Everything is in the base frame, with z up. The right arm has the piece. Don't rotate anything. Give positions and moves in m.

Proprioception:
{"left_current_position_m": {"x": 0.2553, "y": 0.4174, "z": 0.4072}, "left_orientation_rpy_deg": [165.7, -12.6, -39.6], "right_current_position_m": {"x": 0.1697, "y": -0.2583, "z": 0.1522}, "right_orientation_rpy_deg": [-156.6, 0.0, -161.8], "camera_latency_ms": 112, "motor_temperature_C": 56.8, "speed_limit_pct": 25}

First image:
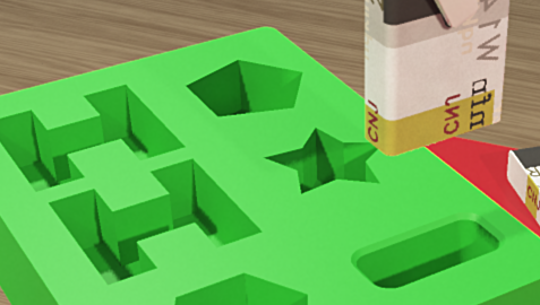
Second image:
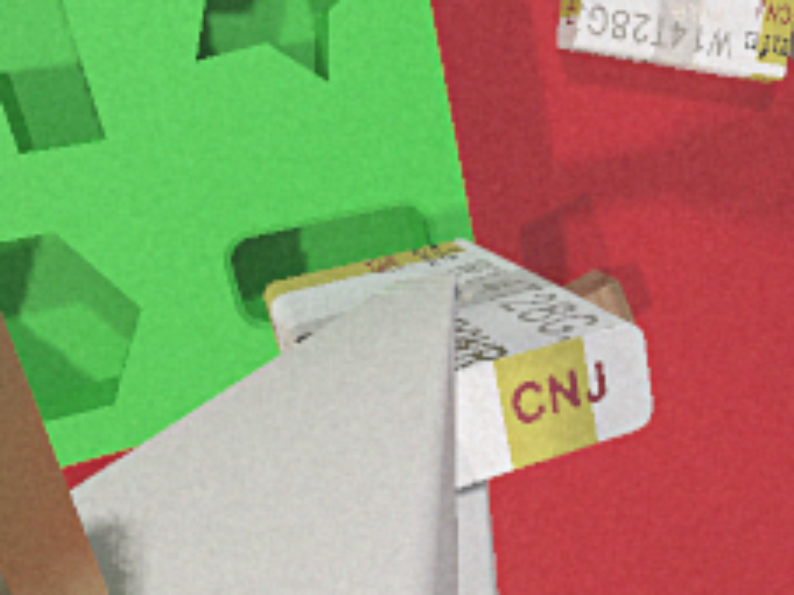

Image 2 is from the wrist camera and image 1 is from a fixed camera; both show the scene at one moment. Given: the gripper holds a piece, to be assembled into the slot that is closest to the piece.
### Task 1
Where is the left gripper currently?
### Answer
{"x": 0.2553, "y": 0.4174, "z": 0.4072}
